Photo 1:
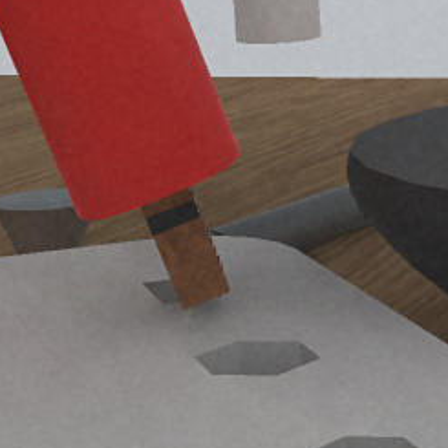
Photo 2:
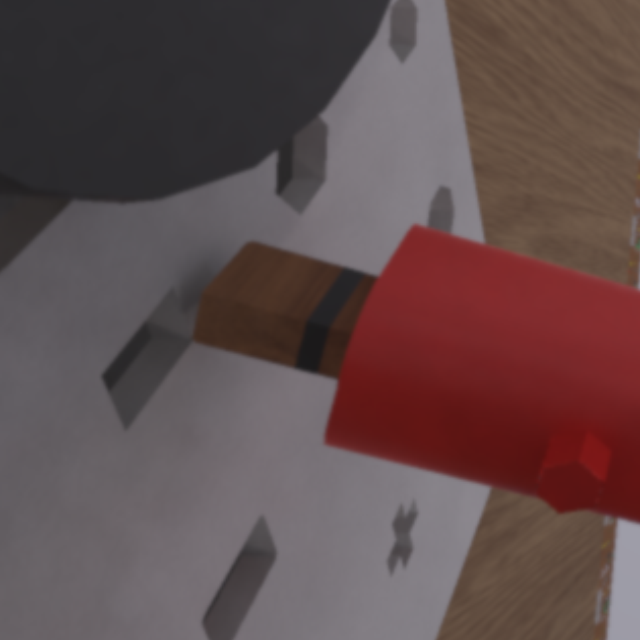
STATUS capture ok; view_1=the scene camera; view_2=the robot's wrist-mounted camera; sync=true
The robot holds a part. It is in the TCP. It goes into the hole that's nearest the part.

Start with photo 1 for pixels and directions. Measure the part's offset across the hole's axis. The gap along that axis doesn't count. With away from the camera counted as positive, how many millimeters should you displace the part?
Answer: 9 mm
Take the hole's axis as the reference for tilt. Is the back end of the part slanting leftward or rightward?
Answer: It slants leftward.
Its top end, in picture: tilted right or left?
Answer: left
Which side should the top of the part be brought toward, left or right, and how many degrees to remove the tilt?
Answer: Right, 18°
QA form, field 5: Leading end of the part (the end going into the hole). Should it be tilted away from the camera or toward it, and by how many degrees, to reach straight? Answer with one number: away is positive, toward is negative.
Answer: -6°
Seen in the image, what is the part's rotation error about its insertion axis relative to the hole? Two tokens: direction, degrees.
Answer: clockwise 11
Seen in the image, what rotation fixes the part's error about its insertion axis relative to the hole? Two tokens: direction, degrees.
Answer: anticlockwise 11
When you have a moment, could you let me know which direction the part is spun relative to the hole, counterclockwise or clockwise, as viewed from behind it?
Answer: Clockwise
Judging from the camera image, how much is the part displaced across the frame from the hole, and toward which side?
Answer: 3 mm toward the right
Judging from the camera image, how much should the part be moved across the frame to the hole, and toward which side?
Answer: 3 mm toward the left
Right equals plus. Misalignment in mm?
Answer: 3 mm
